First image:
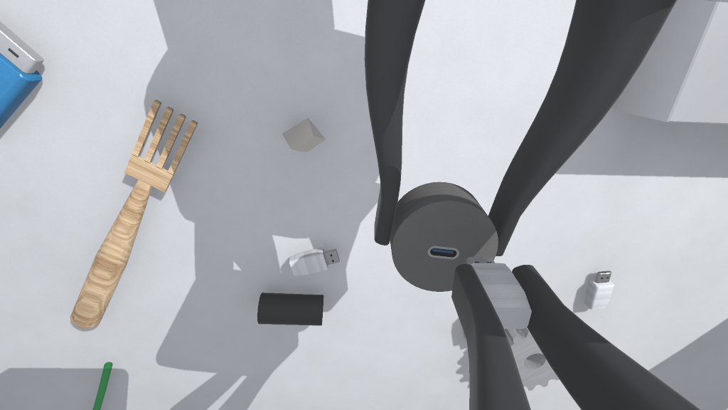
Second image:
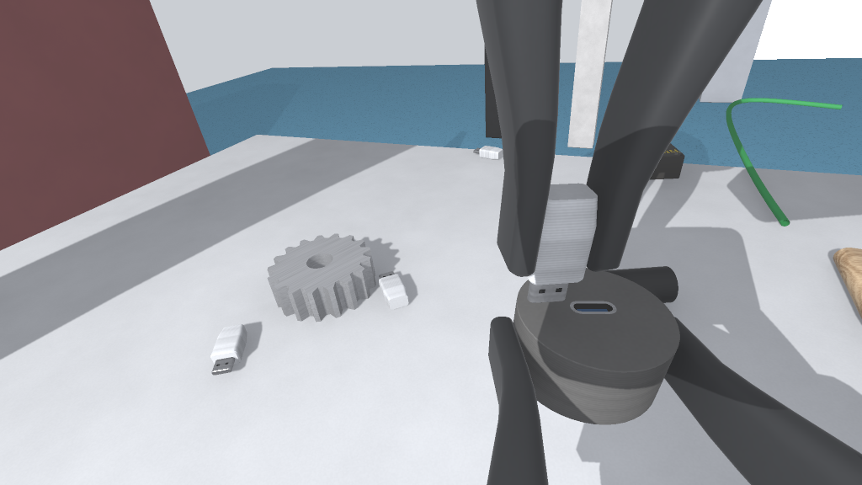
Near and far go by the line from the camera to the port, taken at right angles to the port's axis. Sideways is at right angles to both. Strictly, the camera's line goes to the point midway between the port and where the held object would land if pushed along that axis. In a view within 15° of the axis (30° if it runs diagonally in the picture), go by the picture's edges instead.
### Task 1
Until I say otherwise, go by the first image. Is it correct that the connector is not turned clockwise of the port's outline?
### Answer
Yes
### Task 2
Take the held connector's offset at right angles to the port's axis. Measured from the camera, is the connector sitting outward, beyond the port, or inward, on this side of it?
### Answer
Outward
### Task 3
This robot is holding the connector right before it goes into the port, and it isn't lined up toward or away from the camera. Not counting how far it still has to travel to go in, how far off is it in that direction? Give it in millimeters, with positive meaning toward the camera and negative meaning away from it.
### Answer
-5.8 mm
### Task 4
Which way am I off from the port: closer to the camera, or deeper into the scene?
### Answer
Deeper into the scene.
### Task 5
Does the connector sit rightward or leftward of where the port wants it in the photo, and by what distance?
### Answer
Rightward, 9.1 mm
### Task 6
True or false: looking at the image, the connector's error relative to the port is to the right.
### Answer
True
